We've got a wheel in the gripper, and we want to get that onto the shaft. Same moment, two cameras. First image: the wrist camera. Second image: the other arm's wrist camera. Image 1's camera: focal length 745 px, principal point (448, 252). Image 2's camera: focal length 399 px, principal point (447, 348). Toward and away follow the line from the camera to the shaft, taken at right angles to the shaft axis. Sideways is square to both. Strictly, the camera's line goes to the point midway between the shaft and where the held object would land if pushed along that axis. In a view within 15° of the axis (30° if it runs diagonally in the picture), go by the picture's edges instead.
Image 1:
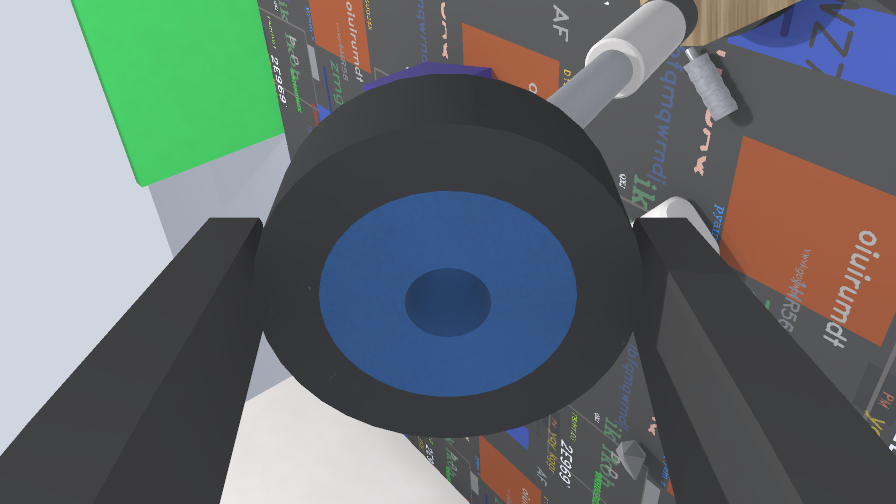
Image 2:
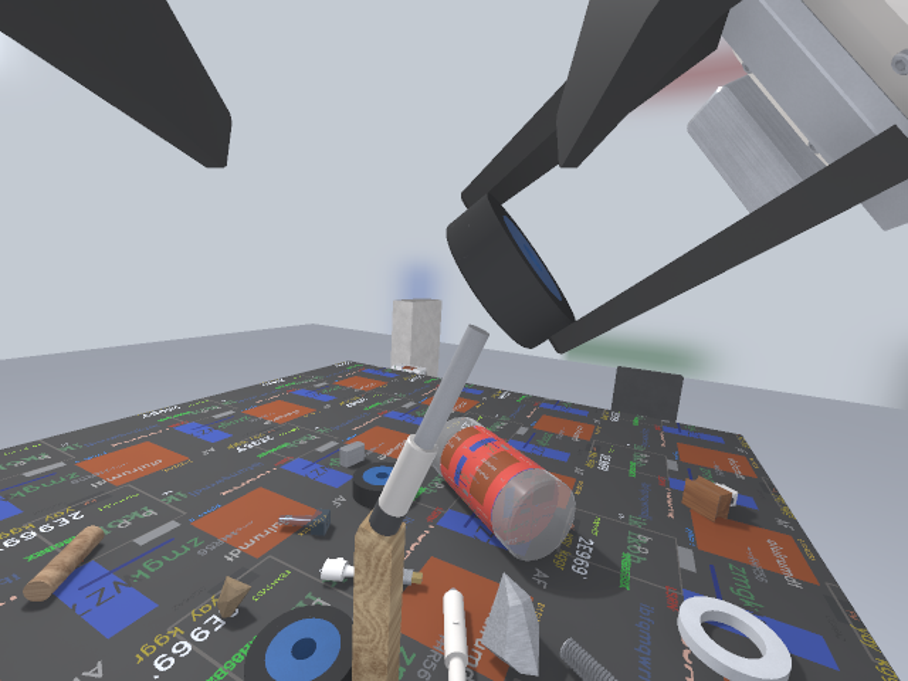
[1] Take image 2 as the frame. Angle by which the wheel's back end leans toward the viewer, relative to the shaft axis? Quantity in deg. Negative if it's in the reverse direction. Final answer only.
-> 9
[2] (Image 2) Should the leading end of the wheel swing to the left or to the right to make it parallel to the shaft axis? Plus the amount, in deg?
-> right, 29°
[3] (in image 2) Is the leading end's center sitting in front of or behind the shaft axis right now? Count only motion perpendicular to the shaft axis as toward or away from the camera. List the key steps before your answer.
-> Image 2: leading end at (491, 287), shaft at (479, 329)
Image 1: leading end at (447, 235), shaft at (505, 170)
Let g be the gap along the axis, d the offset away from image 2's camera, and s the offset to the right in image 2
s ≈ -2.7 mm
In image 2 it looks 16.0 mm out along the axis: 0.98 g + 0.19 d = 16.0
In image 1 it looks 1.4 mm across the axis (down is positive): -0.83 d + 0.55 s = 1.4
Solving: g = 17.0 mm, d = -3.5 mm
Answer: in front
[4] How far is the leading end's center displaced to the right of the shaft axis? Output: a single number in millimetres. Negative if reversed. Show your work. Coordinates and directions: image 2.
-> Leading end at (491, 287), shaft at (479, 329)
Gap along the axis ≈ 16.9 mm
Pushed straight on, it lands at (471, 328)
Its miss has a component of 7.2 px to the left
Scale that way ≈ 2.63 px/mm
Offset = 7.2 / 2.63 = 2.7 mm
Answer: -2.7
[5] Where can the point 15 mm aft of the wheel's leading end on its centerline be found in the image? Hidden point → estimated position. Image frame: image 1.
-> (447, 291)
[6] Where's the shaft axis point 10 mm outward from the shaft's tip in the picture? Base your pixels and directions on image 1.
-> (477, 195)
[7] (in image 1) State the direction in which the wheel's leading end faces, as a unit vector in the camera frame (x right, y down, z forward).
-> [0.00, -0.55, 0.83]
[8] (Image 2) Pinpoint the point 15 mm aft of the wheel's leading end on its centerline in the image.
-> (526, 262)
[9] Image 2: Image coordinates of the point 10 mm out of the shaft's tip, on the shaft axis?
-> (490, 306)
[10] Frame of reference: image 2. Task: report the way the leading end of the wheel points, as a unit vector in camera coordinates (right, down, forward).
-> [-0.77, 0.51, 0.38]
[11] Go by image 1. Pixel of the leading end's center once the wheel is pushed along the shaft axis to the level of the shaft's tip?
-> (496, 189)
